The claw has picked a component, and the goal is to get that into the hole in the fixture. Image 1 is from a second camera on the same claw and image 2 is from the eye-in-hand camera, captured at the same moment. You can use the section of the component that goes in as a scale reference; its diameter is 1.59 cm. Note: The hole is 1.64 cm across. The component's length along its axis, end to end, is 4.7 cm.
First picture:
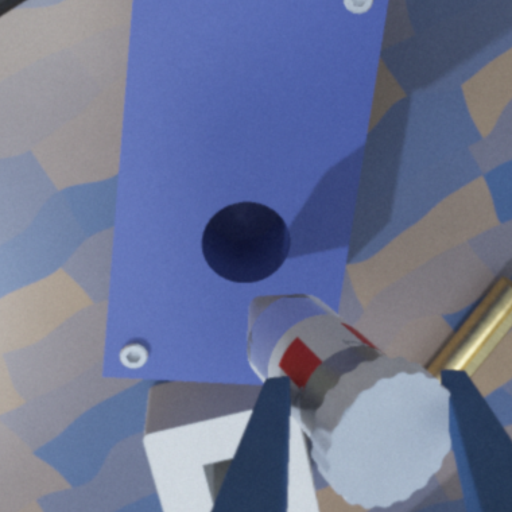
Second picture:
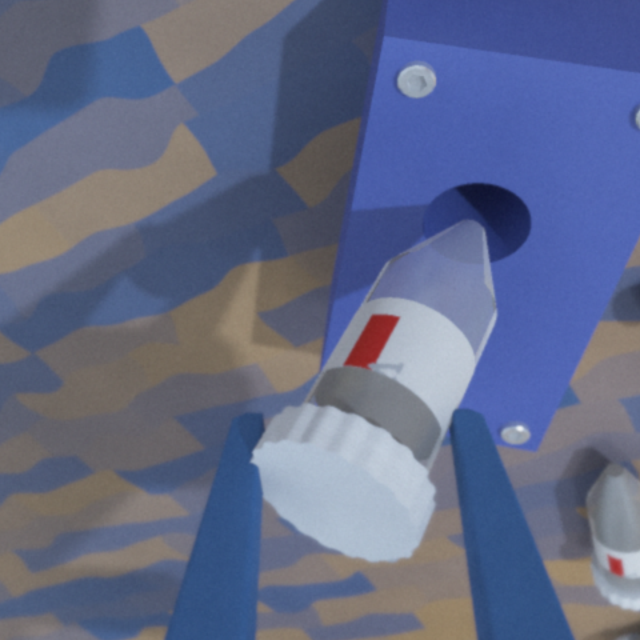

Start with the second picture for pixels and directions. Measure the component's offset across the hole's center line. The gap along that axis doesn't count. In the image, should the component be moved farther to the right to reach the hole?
Yes
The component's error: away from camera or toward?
Toward the camera.
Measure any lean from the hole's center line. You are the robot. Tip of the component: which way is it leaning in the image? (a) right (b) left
a
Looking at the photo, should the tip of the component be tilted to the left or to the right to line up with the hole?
To the left.
